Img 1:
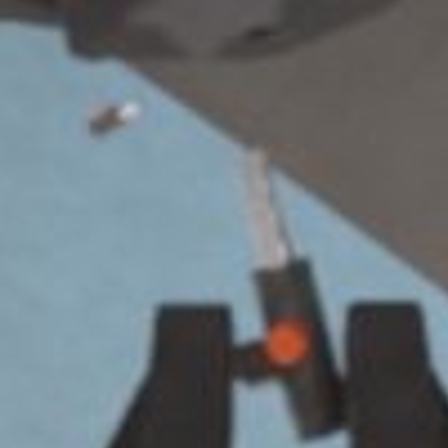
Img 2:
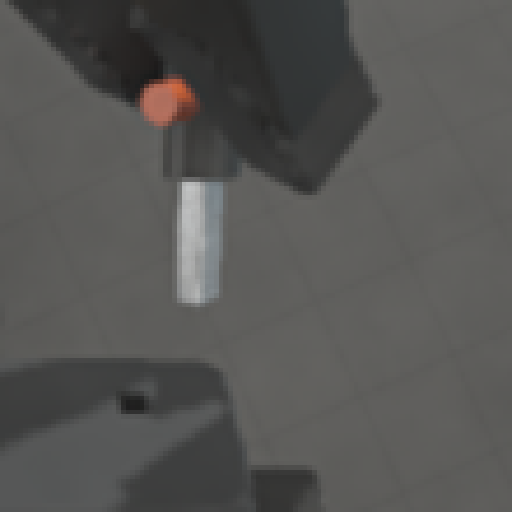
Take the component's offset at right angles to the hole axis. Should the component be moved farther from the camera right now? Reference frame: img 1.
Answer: No
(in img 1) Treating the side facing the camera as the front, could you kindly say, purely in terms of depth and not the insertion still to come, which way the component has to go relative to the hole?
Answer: Toward the front
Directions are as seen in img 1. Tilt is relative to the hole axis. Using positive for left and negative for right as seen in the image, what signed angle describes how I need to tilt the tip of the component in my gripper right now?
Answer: -4°
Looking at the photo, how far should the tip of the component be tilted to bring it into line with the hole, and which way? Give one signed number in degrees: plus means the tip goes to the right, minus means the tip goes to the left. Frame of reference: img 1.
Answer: 4°
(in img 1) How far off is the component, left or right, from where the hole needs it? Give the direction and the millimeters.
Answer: 4.5 mm left
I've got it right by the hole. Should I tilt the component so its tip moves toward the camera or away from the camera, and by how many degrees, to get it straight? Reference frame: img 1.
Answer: Tip away from the camera, 4°
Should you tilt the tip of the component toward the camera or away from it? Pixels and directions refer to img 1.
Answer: away
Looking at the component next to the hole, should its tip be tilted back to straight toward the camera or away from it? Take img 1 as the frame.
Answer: Its tip should be tilted back away from the camera.
